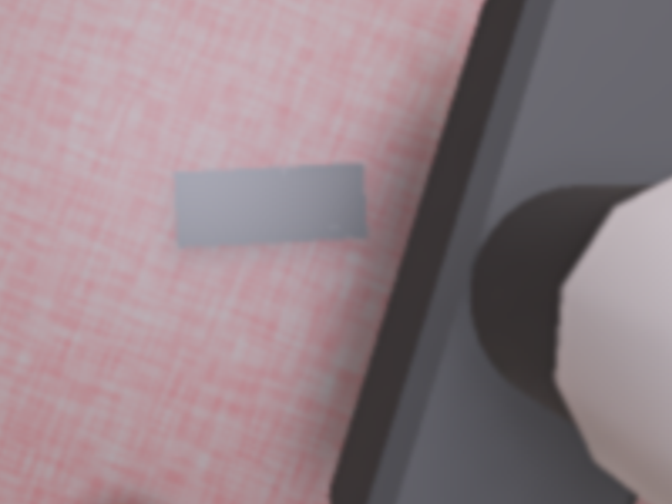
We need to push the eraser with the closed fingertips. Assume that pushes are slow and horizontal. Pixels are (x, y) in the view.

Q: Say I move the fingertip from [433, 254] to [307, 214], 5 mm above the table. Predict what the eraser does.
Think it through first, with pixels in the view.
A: In the view, it goes mostly left.
The center of mass is at [268, 204].
The push's line passes through the center of mass.
Pushing left, through the center of mass, slides it with almost no turn.
Answer: It slides along with almost no turn.
